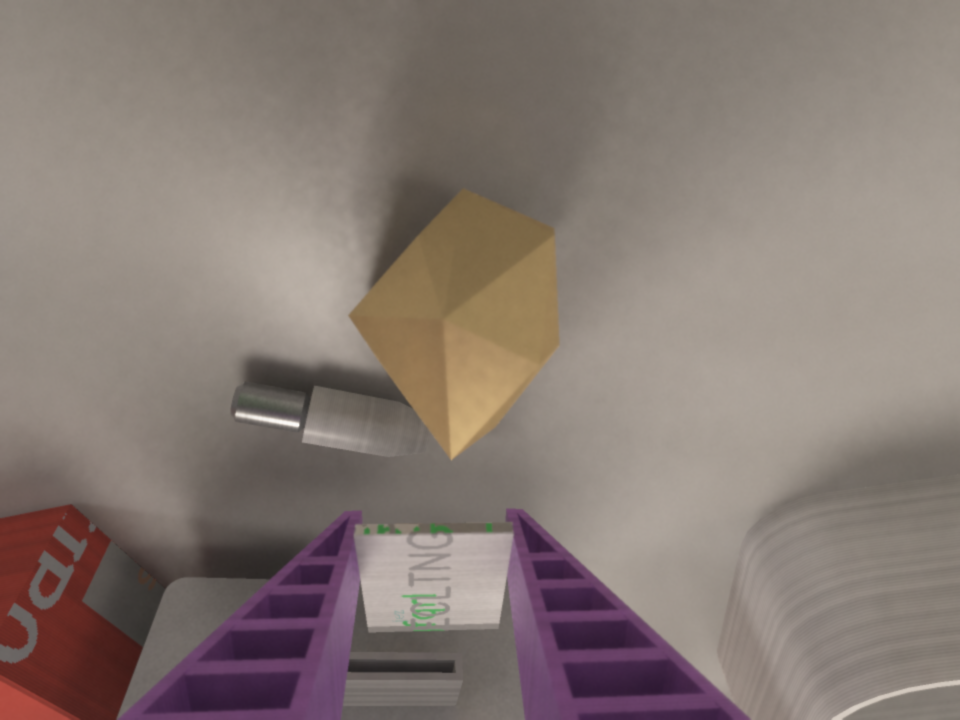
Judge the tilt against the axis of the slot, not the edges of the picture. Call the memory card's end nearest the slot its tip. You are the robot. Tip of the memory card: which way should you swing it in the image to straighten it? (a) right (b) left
b
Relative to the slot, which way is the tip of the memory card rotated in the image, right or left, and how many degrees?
Right, 5 degrees
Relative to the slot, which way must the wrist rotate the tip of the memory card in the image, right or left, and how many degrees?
Left, 5 degrees
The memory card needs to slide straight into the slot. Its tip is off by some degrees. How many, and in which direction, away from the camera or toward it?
2 degrees, away from the camera.
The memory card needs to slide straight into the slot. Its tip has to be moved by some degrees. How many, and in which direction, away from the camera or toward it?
2 degrees, toward the camera.
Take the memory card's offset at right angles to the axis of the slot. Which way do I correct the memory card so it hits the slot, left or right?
left
